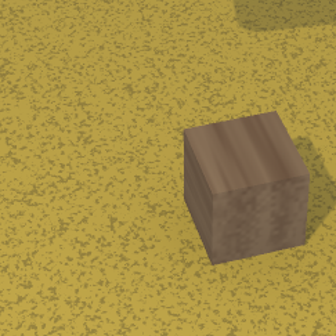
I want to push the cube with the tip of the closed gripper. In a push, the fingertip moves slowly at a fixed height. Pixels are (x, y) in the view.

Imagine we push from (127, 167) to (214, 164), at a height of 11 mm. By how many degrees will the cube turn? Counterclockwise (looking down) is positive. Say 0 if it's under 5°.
-26
